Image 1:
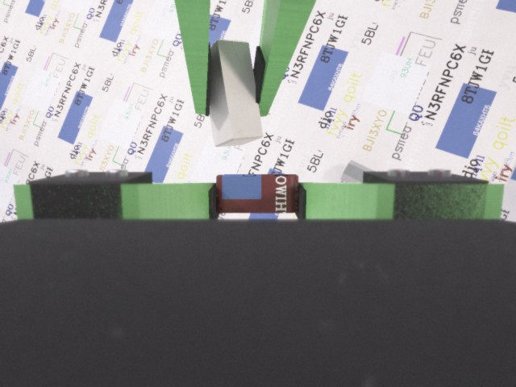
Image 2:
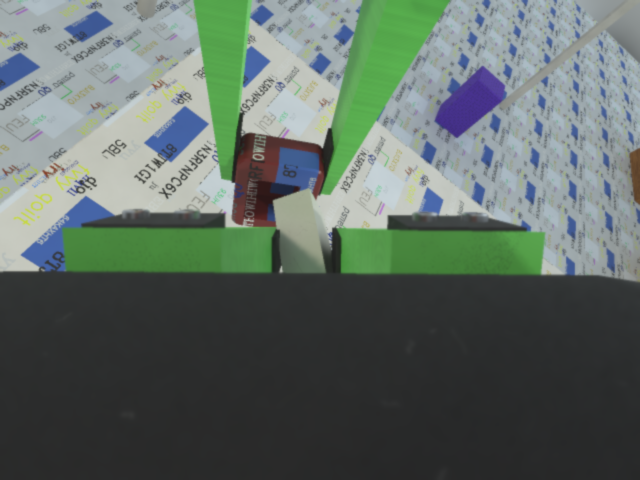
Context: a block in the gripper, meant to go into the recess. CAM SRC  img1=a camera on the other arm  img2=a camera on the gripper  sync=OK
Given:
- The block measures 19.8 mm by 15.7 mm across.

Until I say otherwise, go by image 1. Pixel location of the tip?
(238, 142)
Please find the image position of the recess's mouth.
(260, 175)
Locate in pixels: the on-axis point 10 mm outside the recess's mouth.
(260, 156)
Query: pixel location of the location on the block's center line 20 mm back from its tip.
(231, 100)
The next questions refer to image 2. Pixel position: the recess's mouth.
(270, 202)
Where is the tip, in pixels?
(299, 206)
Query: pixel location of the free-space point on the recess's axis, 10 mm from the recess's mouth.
(269, 219)
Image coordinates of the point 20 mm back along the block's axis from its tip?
(305, 245)
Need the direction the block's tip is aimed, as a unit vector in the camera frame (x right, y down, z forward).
[-0.16, -0.82, 0.56]
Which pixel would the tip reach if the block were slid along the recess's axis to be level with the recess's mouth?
(299, 181)
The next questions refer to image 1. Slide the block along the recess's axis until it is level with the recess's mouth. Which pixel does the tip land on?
(238, 174)
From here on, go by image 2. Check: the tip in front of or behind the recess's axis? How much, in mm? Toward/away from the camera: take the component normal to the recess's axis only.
in front, 15 mm
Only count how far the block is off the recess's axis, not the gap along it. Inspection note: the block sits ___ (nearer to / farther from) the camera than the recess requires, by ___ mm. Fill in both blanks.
Nearer to, 15 mm
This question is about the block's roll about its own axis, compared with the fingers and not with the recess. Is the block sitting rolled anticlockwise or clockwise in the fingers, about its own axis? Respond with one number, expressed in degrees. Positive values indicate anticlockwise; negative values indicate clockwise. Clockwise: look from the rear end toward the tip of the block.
20
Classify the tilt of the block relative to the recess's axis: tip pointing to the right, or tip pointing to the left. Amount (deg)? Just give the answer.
left, 9°
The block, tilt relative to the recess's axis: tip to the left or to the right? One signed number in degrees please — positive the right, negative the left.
-9
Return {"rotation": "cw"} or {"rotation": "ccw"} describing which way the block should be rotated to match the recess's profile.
{"rotation": "cw"}
